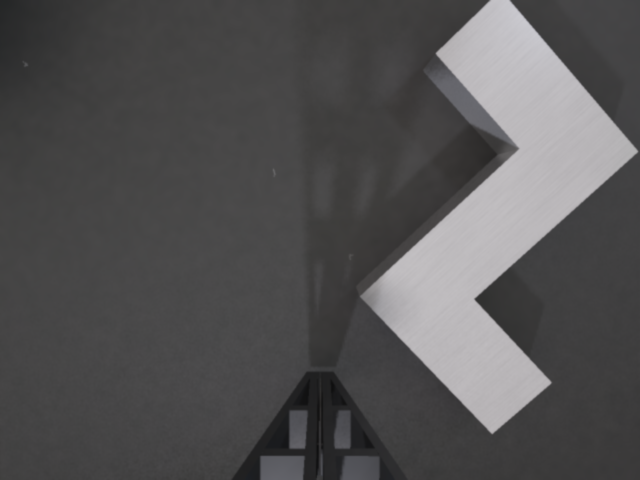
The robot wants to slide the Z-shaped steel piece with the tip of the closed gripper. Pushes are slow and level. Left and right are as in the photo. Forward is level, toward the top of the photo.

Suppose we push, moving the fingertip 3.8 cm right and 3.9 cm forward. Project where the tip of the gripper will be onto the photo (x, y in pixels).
(421, 282)

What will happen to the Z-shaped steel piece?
It slides along with almost no turn.
